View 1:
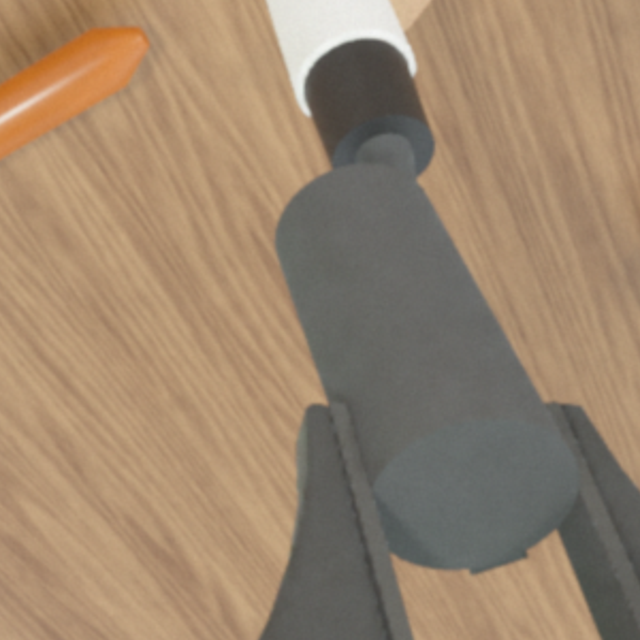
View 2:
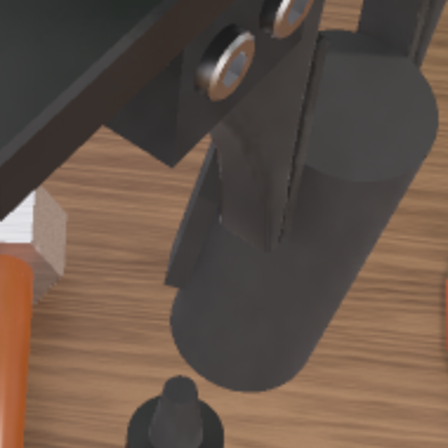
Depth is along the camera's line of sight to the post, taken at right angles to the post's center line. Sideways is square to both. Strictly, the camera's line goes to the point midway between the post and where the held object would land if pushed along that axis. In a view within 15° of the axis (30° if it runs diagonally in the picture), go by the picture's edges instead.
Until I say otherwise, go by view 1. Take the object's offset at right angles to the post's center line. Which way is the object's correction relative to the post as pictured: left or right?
Right
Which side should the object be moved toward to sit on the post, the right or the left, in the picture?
right
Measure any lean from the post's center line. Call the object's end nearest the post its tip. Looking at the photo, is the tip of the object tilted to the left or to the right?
To the left.
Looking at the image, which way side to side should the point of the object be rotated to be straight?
Right
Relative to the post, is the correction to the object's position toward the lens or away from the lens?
Away from the lens
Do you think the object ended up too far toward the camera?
Yes
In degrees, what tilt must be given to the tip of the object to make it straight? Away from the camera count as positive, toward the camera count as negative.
-9°
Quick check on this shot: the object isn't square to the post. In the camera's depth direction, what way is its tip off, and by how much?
Away from the camera, 9°
